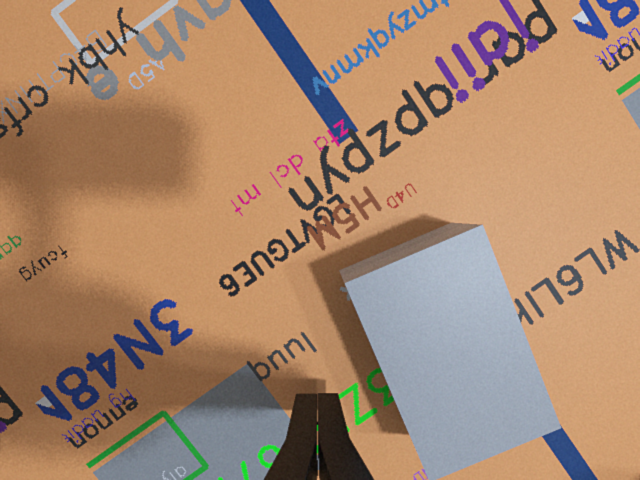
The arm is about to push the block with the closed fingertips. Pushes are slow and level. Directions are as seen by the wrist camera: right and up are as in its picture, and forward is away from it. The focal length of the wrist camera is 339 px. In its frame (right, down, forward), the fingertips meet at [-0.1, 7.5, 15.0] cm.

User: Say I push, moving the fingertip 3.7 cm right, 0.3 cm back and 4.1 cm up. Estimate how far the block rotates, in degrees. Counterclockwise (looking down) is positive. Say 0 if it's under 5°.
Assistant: -28
